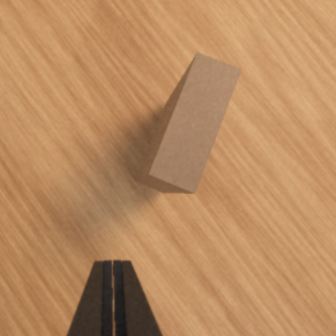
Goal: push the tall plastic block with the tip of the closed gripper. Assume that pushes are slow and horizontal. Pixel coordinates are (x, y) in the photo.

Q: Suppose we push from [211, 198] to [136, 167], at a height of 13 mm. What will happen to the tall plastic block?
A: It slides, and turns clockwise by about 45° (seen from above).
